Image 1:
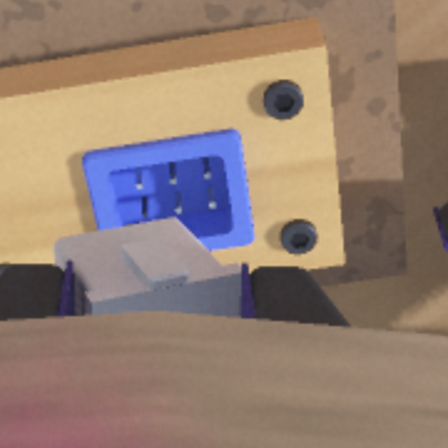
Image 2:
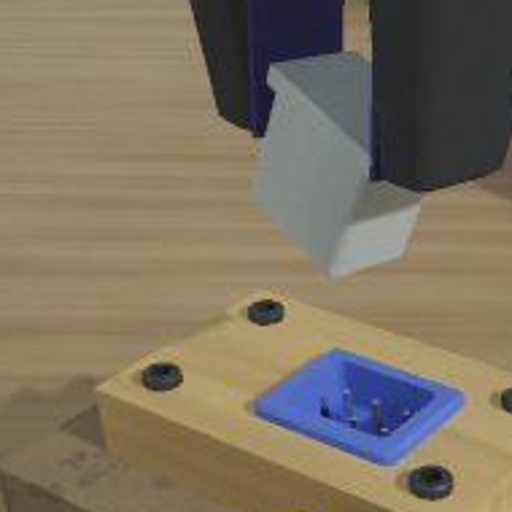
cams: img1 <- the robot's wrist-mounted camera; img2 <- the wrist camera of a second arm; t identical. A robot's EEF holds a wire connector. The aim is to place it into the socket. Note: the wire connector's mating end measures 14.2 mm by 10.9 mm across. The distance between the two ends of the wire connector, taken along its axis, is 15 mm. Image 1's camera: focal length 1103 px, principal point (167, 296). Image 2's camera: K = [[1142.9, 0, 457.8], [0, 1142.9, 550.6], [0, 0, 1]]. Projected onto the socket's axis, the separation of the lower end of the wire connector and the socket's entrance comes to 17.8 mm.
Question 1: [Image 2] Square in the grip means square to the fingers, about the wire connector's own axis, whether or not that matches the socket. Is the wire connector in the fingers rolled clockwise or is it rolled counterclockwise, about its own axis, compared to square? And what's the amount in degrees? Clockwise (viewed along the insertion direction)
1 degree counterclockwise

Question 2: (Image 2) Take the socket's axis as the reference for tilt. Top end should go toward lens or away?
away

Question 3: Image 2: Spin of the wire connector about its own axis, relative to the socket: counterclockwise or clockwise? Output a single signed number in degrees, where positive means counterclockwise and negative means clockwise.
-10

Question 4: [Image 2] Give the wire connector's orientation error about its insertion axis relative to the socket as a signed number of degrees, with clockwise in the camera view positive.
10°

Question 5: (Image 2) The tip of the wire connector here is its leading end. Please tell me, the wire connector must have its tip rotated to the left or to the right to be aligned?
To the right.

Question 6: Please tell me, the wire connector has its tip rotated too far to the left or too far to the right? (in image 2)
Too far to the left.

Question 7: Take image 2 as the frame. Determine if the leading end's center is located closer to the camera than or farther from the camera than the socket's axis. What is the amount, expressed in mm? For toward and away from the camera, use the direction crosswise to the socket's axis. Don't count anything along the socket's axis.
5.7 mm farther
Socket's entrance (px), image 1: (170, 203)
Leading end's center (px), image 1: (118, 271)
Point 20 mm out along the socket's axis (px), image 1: (174, 297)
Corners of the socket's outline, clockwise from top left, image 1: (103, 172), (223, 153), (235, 232), (120, 249)
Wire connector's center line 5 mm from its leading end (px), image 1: (134, 292)
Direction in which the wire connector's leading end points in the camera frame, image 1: [-0.38, -0.45, 0.81]
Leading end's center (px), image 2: (326, 226)
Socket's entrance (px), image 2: (359, 396)
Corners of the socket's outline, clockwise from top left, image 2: (278, 399), (338, 357), (440, 393), (383, 440)
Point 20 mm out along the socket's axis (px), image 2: (352, 228)
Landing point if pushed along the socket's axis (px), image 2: (335, 371)
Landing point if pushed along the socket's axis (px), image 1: (121, 190)

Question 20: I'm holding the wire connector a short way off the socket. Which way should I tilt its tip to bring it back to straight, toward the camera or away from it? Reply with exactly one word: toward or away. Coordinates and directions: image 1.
toward
